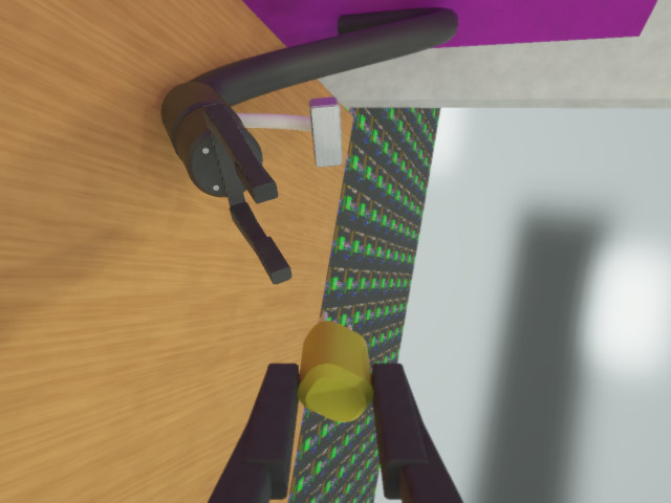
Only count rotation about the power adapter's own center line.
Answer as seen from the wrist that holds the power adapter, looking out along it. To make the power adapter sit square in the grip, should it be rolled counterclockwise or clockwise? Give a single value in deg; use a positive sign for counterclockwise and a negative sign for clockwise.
31
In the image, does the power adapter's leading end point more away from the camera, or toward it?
away
